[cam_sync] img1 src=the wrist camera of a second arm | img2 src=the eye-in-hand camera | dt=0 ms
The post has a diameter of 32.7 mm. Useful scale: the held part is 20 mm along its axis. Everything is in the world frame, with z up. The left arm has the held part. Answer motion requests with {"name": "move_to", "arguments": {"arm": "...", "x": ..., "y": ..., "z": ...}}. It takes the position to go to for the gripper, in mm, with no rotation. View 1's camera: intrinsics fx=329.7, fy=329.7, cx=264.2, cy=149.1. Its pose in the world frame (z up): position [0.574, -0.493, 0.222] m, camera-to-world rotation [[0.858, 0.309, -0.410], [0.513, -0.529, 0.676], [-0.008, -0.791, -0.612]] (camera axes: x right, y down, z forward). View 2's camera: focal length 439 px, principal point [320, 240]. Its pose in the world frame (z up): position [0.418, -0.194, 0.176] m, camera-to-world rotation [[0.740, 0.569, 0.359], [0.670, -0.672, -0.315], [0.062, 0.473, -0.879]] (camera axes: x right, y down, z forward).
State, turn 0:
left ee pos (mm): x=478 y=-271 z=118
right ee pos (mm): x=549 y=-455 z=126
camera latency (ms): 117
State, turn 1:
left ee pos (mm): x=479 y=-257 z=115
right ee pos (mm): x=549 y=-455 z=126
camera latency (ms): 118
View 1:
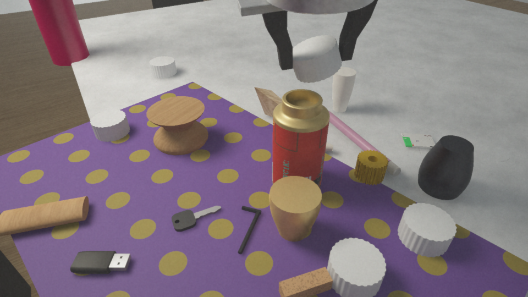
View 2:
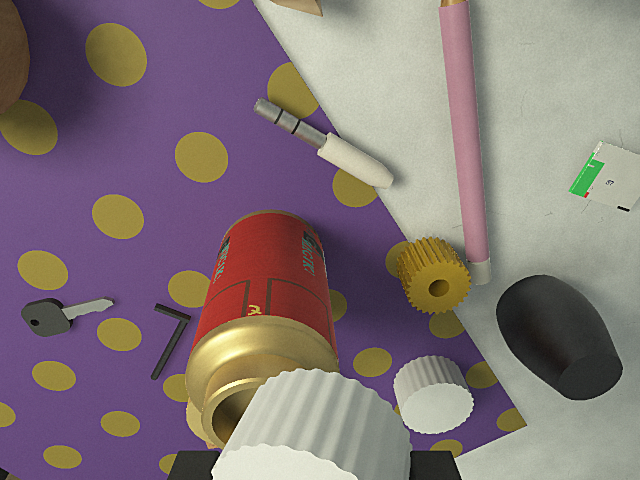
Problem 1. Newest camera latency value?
118 ms

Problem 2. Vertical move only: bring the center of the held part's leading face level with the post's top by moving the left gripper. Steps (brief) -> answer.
Now at x=479 y=-257 z=115
Move by x=0 y=0 z=-16
x: 479 + 0 = 479
y: -257 + 0 = -257
z: 115 - 16 = 99
So: {"name": "move_to", "arguments": {"arm": "left", "x": 479, "y": -257, "z": 99}}

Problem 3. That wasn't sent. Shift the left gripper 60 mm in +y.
{"name": "move_to", "arguments": {"arm": "left", "x": 479, "y": -197, "z": 115}}
